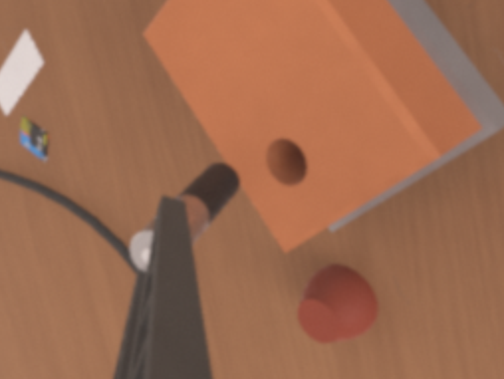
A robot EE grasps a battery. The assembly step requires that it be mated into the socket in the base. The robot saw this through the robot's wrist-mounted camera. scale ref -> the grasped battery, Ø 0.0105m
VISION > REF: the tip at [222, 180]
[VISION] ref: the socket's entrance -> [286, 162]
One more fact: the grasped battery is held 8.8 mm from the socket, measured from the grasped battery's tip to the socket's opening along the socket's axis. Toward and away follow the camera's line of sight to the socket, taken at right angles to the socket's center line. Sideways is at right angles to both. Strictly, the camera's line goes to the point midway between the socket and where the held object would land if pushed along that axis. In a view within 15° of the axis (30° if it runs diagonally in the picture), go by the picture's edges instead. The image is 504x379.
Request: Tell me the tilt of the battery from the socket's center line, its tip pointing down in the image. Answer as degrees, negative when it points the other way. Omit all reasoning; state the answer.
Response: -11
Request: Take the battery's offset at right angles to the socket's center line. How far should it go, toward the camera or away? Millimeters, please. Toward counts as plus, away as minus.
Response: +15.5 mm
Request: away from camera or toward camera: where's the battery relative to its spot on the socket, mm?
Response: away from camera, 15.5 mm
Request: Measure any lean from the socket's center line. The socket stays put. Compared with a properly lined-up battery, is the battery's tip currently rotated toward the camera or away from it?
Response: The tip is rotated 18° away from the camera.
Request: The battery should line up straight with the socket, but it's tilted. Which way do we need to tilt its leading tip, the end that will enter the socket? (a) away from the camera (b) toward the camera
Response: b
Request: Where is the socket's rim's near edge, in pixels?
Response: [303, 153]
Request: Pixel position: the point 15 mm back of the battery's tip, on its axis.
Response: [201, 201]
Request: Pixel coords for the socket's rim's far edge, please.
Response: [269, 170]
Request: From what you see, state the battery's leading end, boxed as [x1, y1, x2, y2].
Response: [204, 162, 239, 197]
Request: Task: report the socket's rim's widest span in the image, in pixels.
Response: 50
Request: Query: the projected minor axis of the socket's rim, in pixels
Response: 38
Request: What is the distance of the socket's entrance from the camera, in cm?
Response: 16.6 cm
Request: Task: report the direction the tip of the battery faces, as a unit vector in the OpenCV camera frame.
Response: [0.36, -0.32, 0.88]
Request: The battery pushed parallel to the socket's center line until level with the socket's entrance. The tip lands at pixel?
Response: [242, 170]
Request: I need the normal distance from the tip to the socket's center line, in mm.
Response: 15.8
